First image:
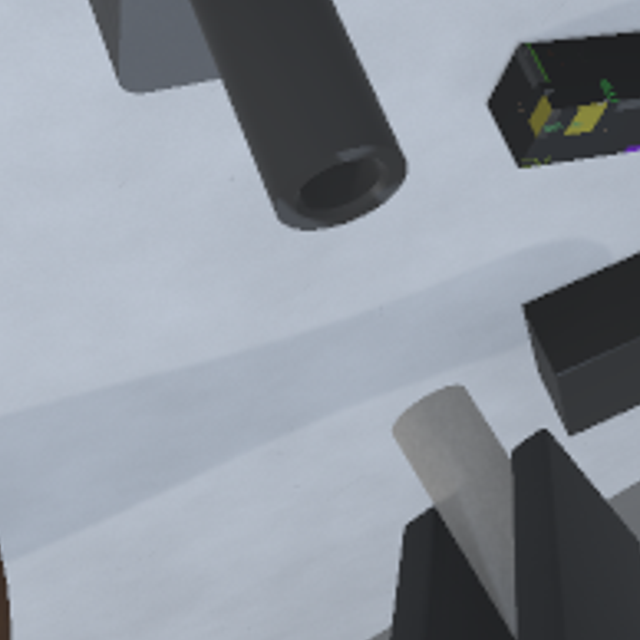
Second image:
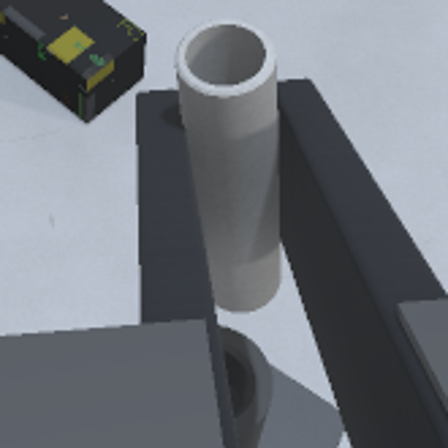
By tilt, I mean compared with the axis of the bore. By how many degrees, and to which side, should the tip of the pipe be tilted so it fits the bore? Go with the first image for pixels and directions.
8.0° to the right
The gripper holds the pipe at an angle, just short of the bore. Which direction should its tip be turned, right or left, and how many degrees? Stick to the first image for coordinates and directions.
Right, 8.0 degrees
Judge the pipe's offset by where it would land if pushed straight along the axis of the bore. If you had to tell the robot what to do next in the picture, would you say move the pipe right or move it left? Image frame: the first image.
I'd say move it right.
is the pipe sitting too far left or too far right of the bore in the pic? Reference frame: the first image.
too far left
